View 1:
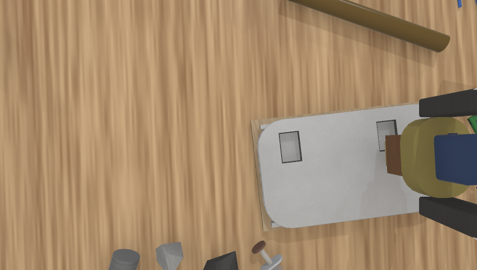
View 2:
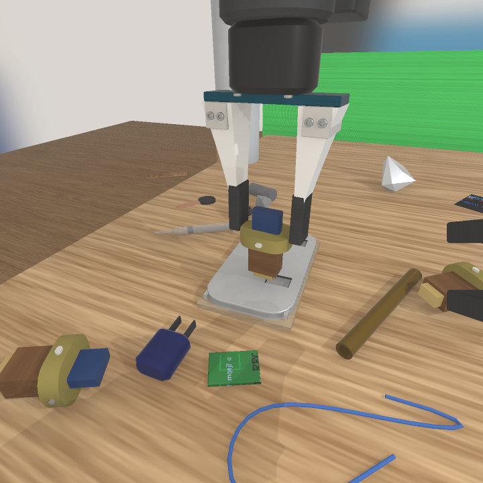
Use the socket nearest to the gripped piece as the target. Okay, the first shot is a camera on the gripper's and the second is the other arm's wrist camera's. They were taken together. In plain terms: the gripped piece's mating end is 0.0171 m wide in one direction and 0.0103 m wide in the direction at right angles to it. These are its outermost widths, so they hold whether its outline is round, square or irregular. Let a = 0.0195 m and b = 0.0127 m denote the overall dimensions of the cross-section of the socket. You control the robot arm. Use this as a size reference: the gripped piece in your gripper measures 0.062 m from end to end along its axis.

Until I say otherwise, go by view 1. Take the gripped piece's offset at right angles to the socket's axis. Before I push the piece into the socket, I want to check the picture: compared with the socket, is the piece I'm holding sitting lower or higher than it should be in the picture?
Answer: lower
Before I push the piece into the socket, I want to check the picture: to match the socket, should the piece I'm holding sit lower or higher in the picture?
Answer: higher
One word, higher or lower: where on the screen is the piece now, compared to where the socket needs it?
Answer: lower
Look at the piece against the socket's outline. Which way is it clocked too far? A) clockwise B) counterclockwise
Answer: A
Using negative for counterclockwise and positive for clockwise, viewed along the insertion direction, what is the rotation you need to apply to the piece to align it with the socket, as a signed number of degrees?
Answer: -4°
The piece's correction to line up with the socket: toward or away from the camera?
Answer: Toward
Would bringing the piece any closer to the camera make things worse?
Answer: No
